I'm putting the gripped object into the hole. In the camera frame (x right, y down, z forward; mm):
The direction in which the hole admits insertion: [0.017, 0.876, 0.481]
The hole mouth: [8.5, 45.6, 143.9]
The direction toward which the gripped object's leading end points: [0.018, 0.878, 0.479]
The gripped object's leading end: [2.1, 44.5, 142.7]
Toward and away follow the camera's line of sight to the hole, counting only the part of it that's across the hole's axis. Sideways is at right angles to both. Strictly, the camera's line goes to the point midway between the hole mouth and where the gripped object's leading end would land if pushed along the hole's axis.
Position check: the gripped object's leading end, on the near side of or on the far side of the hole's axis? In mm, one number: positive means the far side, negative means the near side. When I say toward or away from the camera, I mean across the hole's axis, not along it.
-0.8

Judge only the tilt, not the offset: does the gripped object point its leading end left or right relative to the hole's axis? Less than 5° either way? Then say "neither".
neither

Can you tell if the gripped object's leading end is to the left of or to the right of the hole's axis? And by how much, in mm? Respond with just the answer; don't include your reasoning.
Left, 6.4 mm
